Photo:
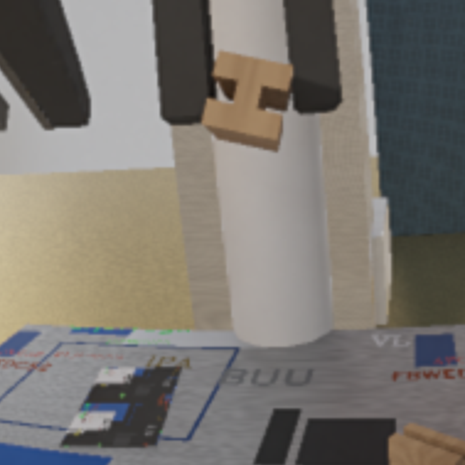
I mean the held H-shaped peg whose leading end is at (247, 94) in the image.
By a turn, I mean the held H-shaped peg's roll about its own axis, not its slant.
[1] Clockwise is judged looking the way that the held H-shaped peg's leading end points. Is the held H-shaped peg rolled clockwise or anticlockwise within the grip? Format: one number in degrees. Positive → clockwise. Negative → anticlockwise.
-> -17
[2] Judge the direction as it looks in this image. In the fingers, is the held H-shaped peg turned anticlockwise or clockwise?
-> clockwise
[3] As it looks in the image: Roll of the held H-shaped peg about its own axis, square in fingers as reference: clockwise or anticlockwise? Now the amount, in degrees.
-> clockwise, 17°
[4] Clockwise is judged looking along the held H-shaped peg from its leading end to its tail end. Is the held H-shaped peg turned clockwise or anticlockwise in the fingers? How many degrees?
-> clockwise, 17°
